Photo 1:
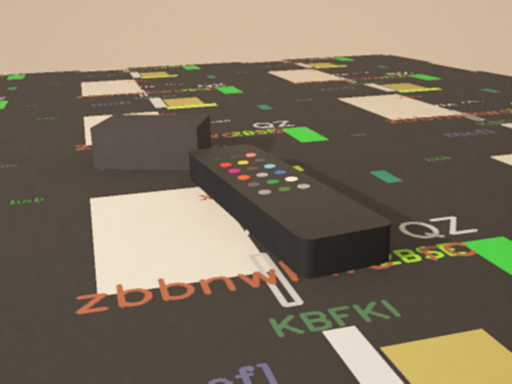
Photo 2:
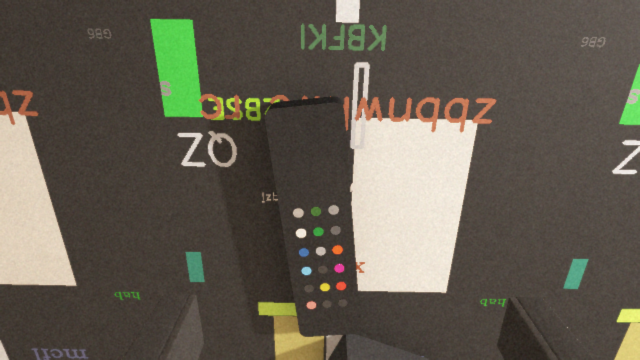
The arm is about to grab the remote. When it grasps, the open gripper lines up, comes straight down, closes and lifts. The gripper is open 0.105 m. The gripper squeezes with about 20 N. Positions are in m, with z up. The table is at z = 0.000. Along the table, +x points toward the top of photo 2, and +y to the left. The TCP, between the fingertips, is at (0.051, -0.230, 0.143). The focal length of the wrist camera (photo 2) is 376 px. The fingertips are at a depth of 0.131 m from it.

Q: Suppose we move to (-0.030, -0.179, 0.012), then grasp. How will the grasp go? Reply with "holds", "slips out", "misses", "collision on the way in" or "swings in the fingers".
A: collision on the way in
